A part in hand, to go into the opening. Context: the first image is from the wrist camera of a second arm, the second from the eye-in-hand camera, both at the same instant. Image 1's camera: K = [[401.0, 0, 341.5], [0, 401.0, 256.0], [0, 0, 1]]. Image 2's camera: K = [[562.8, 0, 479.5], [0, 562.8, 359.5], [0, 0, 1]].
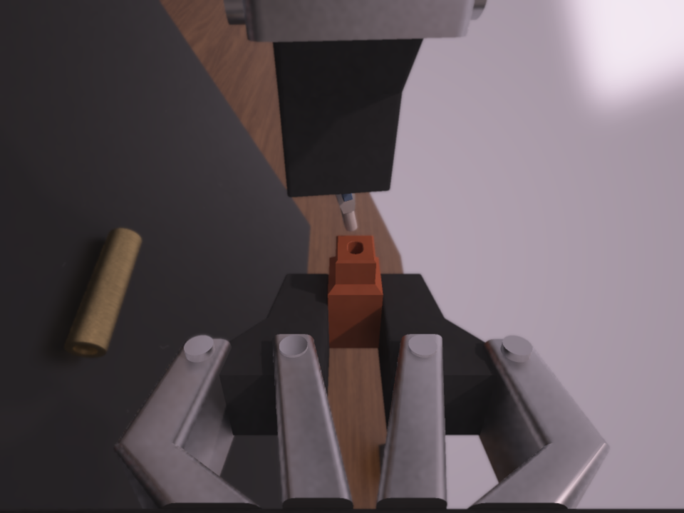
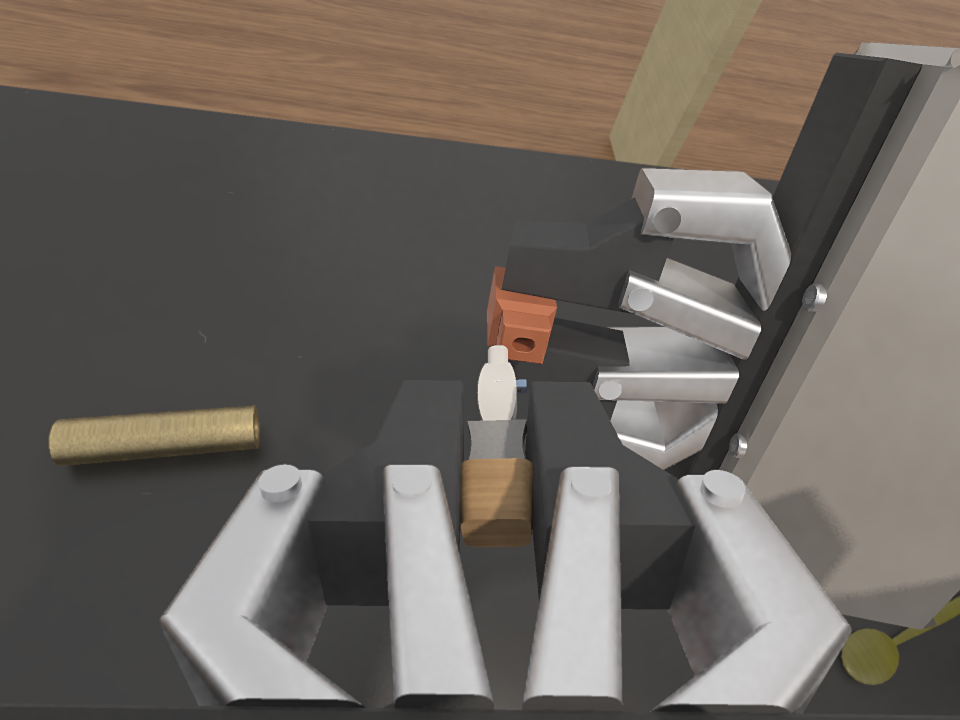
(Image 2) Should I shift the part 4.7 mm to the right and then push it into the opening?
No. Swing the part's tail end 2 degrees to the right and 11 degrees nearer to the camera, pivoting on its tip. Turn it 13 degrees clockwise, as seen from its tail end. Then make that move, and guide it straight in.
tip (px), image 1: [350, 226]
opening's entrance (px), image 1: [355, 247]
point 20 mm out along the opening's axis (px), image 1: [357, 147]
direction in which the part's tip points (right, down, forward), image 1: [0.19, 0.77, 0.61]
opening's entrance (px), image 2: [523, 345]
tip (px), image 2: [497, 350]
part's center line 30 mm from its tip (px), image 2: [496, 491]
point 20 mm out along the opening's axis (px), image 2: [531, 411]
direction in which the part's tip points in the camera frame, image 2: [0.03, -0.68, 0.73]
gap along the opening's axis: 1.7 mm
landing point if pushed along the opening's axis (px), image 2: [497, 345]
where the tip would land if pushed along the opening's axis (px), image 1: [350, 233]

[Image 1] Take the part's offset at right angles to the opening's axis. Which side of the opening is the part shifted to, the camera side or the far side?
The far side, 4.6 mm.
